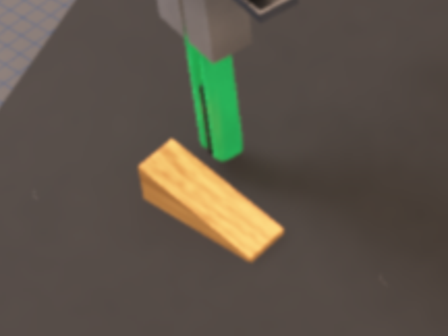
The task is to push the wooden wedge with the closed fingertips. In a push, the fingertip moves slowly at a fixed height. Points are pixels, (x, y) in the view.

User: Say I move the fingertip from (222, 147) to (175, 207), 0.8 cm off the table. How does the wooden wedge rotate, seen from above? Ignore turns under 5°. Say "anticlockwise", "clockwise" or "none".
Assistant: anticlockwise

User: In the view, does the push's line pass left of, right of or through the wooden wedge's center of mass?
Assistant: Left of it

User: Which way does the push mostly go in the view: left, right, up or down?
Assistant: down
